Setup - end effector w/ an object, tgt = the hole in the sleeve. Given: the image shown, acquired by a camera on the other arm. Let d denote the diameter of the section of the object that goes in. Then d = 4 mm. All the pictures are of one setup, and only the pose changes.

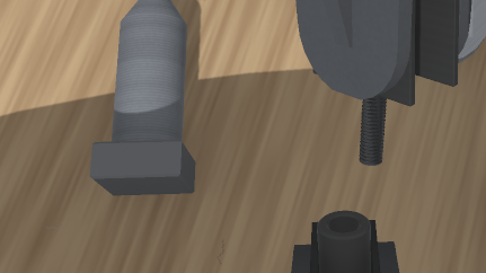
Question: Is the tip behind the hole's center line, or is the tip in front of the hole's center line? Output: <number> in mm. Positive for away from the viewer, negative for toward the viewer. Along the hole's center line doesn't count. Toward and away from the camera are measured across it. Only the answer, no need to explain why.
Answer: 5.6
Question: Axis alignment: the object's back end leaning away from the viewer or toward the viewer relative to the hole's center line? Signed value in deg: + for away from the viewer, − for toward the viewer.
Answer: 0
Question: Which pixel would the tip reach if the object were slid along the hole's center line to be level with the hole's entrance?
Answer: (371, 204)

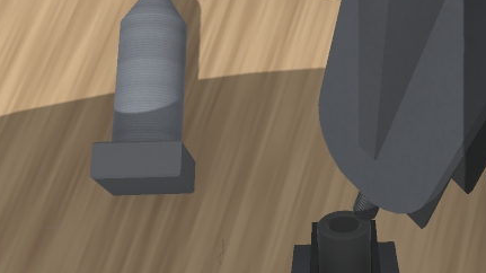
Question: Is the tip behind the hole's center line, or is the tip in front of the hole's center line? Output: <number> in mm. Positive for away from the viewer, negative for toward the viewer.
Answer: -3.9
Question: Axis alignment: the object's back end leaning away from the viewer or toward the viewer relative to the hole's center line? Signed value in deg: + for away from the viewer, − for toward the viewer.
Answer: -26
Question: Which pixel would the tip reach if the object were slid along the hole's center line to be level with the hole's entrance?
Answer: (365, 235)

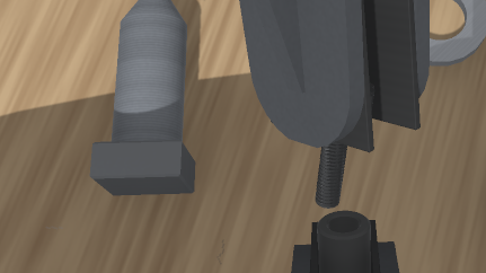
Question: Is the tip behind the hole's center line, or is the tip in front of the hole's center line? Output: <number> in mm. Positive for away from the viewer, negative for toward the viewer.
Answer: -2.0
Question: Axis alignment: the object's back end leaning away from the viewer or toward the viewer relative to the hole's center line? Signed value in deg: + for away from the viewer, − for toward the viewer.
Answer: -7
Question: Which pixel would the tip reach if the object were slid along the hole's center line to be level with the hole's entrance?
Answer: (328, 230)

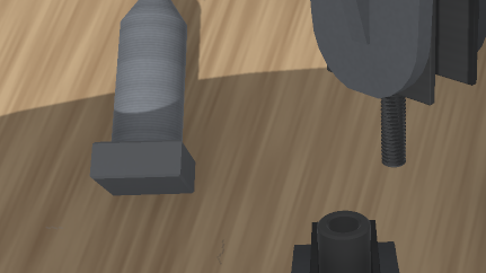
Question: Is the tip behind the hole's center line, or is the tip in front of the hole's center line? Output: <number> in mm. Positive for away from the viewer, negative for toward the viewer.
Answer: 1.3
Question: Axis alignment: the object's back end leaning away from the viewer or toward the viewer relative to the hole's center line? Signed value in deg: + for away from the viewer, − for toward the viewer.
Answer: 0
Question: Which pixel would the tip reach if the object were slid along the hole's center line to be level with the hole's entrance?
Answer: (394, 218)

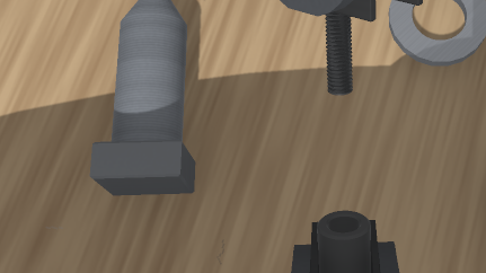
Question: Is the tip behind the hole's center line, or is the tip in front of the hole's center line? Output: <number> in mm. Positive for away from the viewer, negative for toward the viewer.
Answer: 0.0
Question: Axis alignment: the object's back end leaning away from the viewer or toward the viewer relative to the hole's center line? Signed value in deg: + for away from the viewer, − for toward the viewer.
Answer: 0
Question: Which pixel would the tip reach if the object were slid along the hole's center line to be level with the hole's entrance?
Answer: (343, 223)

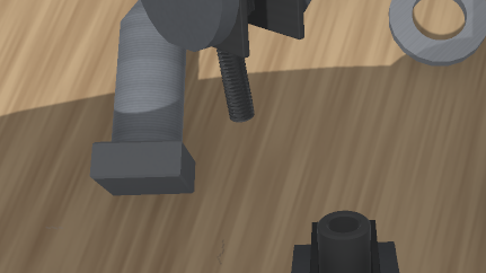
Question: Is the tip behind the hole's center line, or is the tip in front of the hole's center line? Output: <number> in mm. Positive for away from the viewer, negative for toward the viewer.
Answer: 1.7
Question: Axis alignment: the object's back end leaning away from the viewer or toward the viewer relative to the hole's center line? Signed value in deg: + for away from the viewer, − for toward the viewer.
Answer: -6
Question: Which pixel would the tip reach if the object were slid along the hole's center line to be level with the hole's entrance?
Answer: (249, 223)

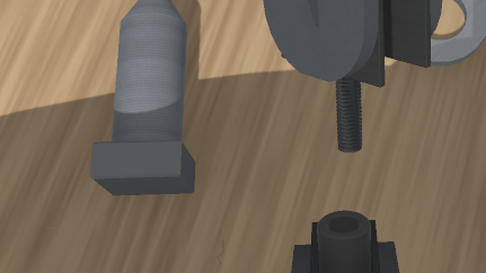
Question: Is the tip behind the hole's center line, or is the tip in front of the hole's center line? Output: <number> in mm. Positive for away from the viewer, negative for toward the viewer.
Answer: 1.0
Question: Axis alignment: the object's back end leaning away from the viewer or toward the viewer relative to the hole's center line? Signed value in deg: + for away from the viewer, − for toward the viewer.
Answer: 0
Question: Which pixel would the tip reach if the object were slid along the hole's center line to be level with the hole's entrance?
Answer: (351, 219)

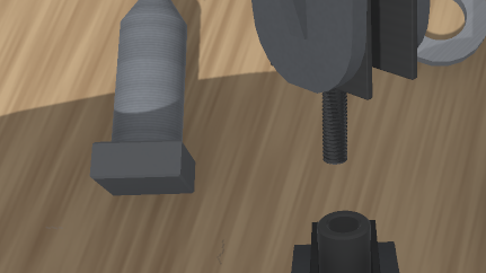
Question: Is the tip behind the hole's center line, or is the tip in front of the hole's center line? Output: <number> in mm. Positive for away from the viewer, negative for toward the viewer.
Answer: 0.4
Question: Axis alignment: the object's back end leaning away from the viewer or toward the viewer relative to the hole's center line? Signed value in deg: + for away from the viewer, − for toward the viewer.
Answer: 3
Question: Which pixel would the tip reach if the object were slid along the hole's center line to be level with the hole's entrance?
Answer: (337, 222)
